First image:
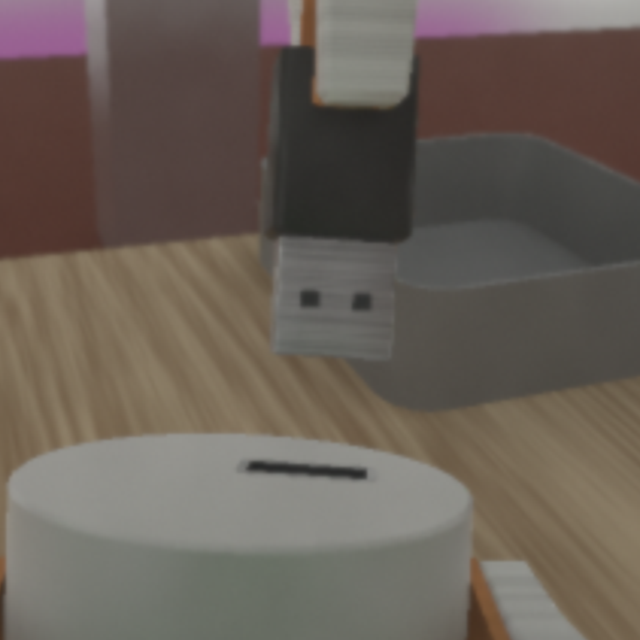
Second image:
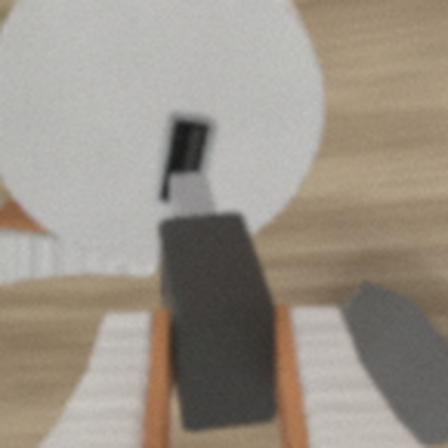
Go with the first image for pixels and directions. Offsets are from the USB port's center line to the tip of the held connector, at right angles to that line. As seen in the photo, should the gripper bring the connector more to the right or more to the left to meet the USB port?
It should bring it more to the left.

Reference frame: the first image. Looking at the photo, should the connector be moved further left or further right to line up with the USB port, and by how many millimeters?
Further left, 1.8 mm

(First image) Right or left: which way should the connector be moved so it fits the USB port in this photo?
left

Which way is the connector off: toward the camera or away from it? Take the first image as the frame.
Away from the camera, 0.6 mm.

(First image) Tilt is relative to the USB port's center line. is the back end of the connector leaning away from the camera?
yes

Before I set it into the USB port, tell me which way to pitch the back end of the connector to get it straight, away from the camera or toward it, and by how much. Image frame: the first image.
Toward the camera by 5°
